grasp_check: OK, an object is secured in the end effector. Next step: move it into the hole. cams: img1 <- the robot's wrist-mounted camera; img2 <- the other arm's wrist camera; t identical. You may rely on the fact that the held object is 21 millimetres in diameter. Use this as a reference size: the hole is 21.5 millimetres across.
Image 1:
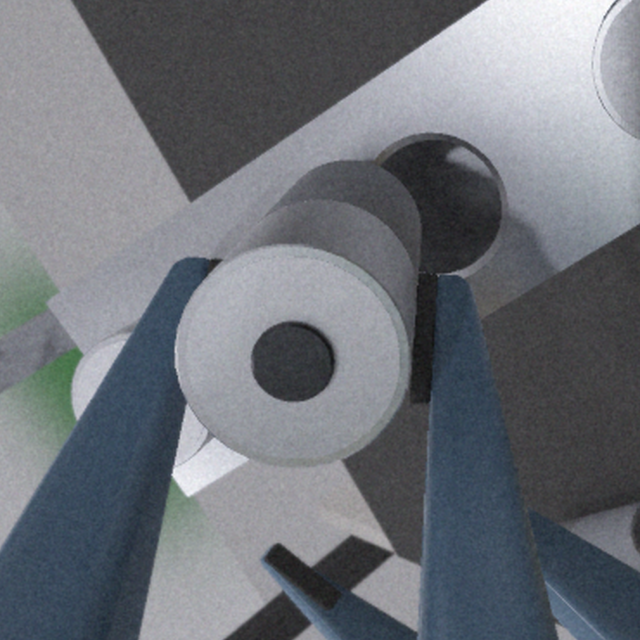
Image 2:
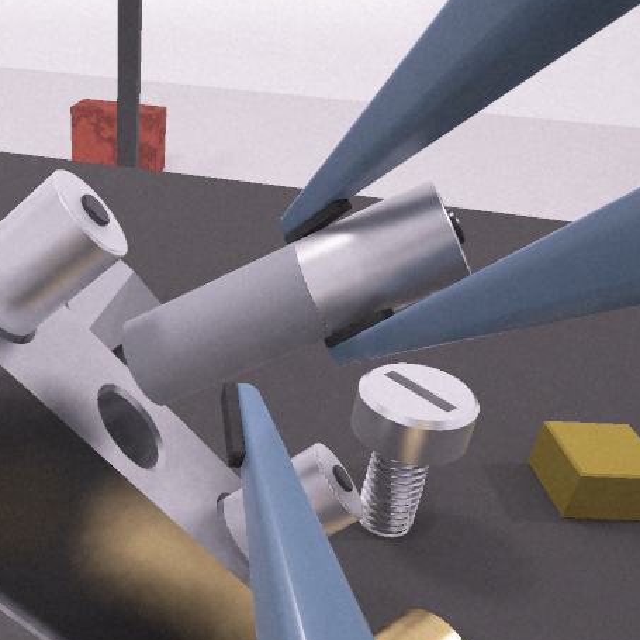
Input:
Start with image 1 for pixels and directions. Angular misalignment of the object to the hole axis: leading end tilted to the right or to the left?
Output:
left

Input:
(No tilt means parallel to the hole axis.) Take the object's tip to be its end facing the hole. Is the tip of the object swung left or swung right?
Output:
It's swung left.

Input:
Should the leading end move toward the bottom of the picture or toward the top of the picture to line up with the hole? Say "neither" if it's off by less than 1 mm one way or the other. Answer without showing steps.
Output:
up

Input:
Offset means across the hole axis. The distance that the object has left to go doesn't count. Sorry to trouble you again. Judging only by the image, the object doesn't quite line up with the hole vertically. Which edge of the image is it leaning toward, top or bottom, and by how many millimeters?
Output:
Bottom, 1.4 mm

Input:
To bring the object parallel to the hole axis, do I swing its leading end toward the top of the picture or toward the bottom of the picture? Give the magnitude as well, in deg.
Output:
up, 1°

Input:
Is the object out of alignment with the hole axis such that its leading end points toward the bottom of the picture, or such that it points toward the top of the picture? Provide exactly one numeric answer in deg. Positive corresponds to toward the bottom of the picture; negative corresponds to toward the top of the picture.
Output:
1
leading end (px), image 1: (350, 230)
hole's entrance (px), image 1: (433, 209)
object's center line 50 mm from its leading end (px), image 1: (316, 308)
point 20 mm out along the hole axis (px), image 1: (405, 232)
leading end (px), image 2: (145, 363)
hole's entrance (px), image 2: (132, 426)
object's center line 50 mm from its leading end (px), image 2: (353, 271)
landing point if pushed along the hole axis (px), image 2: (107, 391)
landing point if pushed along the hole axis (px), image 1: (370, 216)
